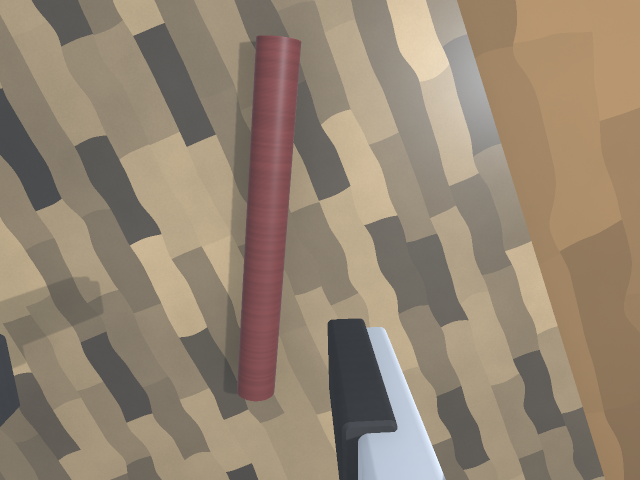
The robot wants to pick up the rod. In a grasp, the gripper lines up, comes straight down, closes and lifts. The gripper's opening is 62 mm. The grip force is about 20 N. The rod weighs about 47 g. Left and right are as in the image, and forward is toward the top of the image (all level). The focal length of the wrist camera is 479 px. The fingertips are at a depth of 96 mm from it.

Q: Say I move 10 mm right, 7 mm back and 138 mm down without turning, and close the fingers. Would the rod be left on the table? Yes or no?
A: No
